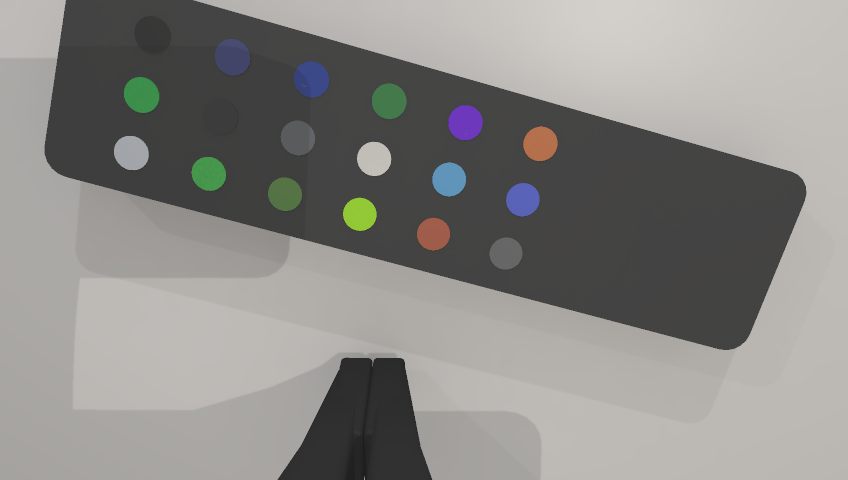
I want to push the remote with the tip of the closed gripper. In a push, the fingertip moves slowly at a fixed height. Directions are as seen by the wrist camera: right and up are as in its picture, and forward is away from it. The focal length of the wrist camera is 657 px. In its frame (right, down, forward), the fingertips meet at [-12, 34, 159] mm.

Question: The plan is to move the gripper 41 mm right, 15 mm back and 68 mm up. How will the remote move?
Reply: It slides, and turns counterclockwise by about 35° (seen from above).

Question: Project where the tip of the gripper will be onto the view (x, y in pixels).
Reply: [557, 83]

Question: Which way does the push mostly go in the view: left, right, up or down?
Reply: up

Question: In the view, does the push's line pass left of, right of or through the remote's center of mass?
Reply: Right of it
